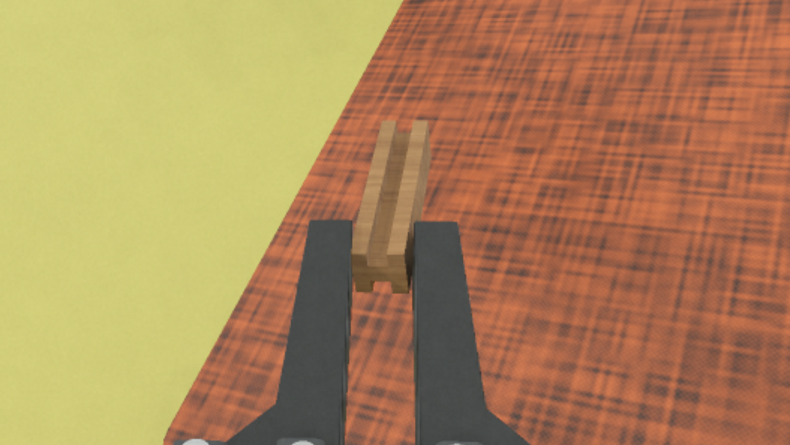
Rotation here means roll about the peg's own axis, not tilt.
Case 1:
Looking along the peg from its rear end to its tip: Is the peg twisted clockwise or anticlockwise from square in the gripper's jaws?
Anticlockwise

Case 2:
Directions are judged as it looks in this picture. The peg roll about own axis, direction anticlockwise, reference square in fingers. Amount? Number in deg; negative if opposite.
7

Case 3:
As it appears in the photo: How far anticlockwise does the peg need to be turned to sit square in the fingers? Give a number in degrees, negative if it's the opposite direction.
-7
